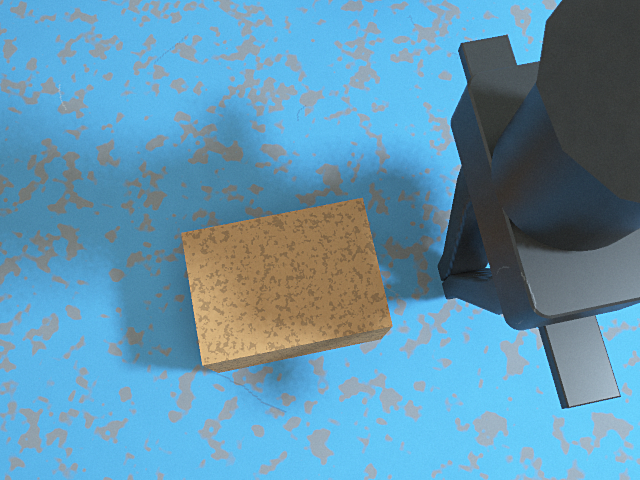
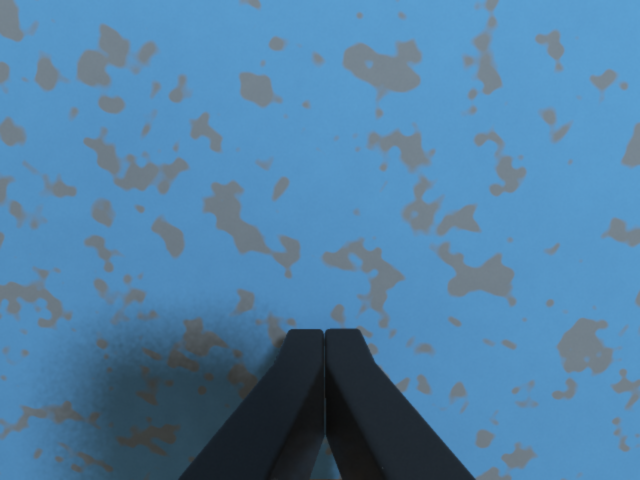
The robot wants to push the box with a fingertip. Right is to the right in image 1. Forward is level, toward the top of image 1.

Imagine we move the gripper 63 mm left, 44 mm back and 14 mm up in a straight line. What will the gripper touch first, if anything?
The box
